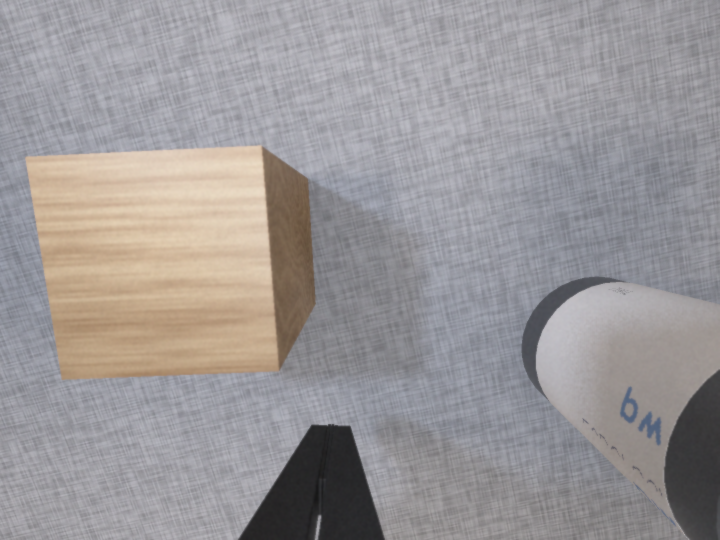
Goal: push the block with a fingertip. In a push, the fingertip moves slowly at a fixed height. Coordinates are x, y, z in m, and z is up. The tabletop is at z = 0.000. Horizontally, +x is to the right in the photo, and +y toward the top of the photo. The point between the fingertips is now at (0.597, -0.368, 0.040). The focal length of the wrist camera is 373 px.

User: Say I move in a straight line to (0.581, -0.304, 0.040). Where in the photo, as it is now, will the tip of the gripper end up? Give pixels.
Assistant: (283, 270)

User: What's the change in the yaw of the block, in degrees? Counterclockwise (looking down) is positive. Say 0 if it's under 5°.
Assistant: 20

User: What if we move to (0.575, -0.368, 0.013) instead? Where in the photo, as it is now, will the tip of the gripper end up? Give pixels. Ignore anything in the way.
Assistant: (288, 403)

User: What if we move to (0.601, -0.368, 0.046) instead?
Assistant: (341, 448)

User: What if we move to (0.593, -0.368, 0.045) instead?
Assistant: (318, 446)

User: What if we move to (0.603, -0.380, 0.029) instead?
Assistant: (349, 450)

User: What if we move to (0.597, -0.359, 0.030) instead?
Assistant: (332, 402)

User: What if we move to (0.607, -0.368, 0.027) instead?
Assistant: (358, 420)
